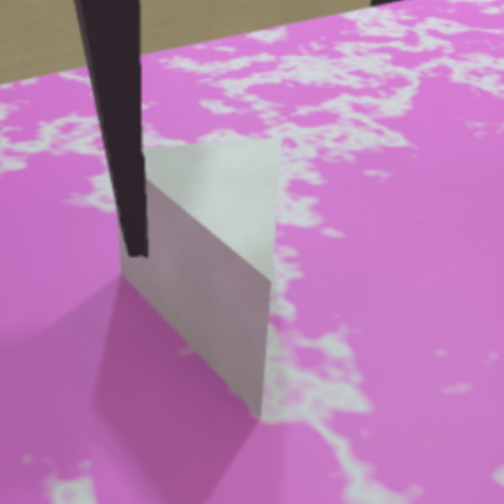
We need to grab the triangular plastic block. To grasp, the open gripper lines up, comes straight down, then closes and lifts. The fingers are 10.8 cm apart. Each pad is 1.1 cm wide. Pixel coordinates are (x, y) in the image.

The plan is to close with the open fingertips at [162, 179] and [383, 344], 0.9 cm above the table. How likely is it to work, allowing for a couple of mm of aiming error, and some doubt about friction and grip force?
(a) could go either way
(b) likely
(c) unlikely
a
